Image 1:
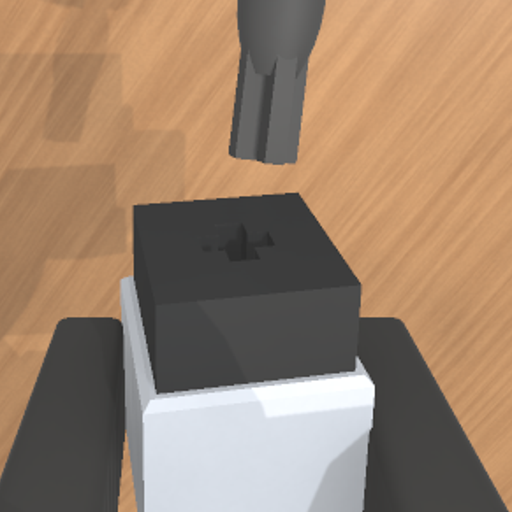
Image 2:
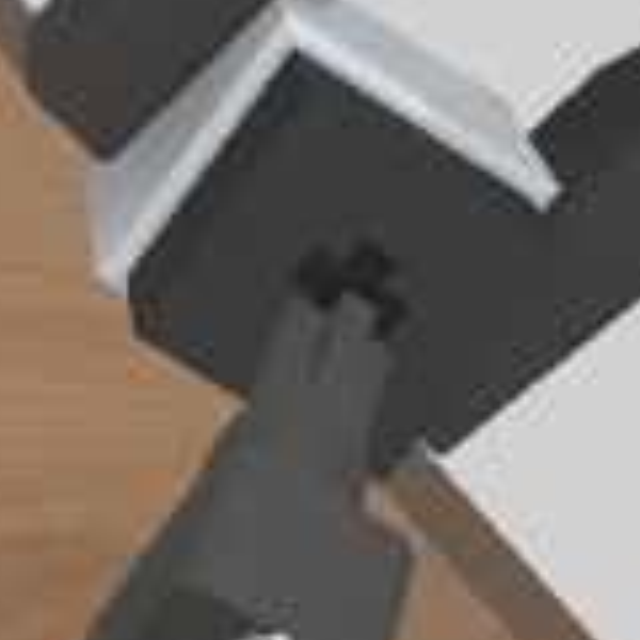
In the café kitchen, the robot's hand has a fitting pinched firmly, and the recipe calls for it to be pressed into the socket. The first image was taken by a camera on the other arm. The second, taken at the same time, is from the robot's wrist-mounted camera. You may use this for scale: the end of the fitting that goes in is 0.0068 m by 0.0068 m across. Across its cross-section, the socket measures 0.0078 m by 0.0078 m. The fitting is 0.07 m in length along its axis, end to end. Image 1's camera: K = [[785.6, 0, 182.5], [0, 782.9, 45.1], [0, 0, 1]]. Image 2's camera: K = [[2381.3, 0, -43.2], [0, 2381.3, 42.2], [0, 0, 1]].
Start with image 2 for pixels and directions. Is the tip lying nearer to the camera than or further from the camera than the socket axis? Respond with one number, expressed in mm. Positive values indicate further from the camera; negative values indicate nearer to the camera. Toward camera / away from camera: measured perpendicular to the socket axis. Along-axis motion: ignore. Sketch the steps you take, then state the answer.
Image 2: tip at (334,334), socket at (347,295)
Image 1: tip at (262,160), socket at (236,241)
Let g be the gap along the axis, d the offset away from image 2's camera, and s the offset to the right in image 2
s ≈ -1.6 mm
In image 2 it looks 2.0 mm out along the axis: 0.42 g + 0.91 d + 0.01 s = 2.0
In image 1 it looks 8.4 mm out along the axis: 0.87 g + 0.2 d - 0.46 s = 8.4
Solving: g = 9.3 mm, d = -2.1 mm
=> -2.1
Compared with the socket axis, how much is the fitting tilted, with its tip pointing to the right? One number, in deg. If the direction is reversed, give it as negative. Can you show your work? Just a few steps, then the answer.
Tip at (334,334)
20 mm back along its center line: (270,527)
If it were straight, that would be at (385,490)
The difference has a component of 121.9 px to the left
At about 18.52 px/mm, that's 121.9 / 18.52 = 6.6 mm
Its tail end leans asin(6.6 / 20) = 19° that way, so its tip points to the right
=> 19
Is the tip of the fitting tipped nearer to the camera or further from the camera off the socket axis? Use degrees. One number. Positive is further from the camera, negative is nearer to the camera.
-2
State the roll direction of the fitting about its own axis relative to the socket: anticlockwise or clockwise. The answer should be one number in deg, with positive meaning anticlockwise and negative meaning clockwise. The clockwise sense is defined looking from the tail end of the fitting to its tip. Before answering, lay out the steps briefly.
Across its tip, its midline runs from (287,305) to (382,364)
Matched to the socket, that would run from (289,302) to (379,367)
So it's rolled about 5° anticlockwise
=> 5
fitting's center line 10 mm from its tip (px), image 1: (273,65)
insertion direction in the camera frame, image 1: [0.00, 0.96, 0.27]
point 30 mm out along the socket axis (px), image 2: (427,520)
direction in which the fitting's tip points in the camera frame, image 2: [0.31, -0.42, 0.85]
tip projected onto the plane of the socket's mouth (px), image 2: (315,275)
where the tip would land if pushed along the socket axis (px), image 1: (259,239)
